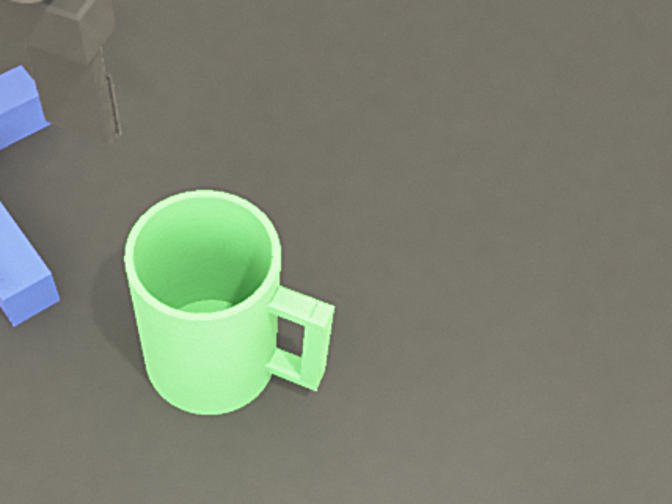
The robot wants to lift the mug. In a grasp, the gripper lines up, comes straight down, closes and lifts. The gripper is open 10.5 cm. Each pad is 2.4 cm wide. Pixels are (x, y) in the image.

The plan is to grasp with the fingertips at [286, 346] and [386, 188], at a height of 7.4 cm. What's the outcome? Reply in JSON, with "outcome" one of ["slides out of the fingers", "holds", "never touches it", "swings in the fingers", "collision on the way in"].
{"outcome": "holds"}
